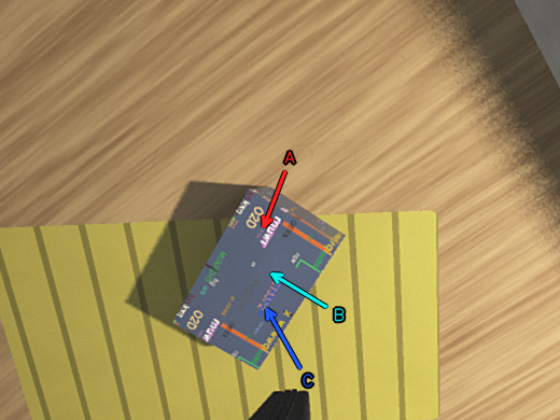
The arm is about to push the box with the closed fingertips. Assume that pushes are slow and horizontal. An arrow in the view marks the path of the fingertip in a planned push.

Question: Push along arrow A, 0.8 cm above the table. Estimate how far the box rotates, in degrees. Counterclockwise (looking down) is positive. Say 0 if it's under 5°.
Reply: 14
